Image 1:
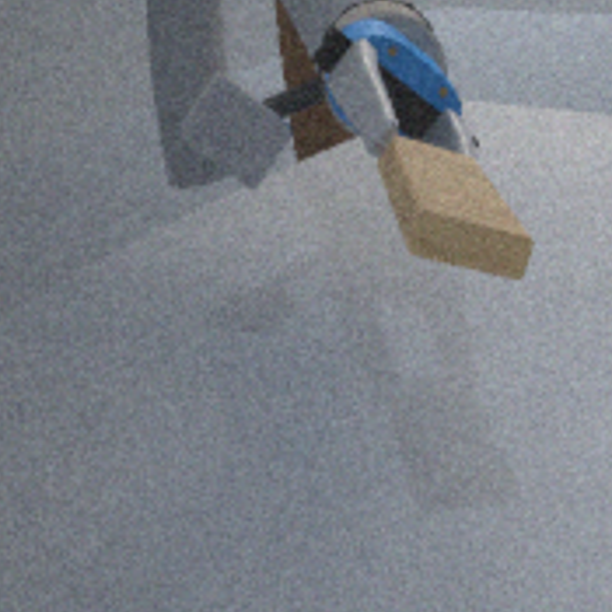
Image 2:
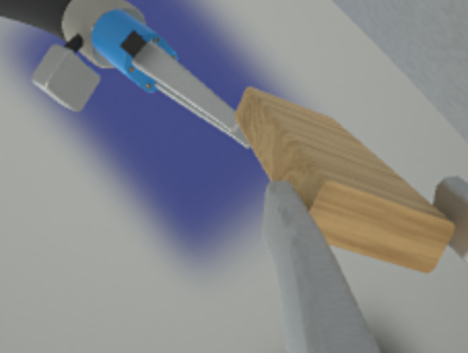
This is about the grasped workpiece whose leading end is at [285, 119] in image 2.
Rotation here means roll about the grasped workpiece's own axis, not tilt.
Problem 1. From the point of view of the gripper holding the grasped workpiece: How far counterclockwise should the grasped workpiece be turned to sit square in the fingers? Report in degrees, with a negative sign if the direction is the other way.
19

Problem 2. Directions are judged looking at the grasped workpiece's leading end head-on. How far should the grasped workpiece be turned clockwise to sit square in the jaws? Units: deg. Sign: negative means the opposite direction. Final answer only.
19

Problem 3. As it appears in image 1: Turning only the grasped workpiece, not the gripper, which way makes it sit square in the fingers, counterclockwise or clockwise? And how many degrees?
Clockwise, 19 degrees

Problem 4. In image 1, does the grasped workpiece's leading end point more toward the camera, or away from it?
Toward

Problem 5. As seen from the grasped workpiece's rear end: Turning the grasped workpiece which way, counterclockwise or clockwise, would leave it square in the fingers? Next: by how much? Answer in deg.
Counterclockwise, 19 degrees
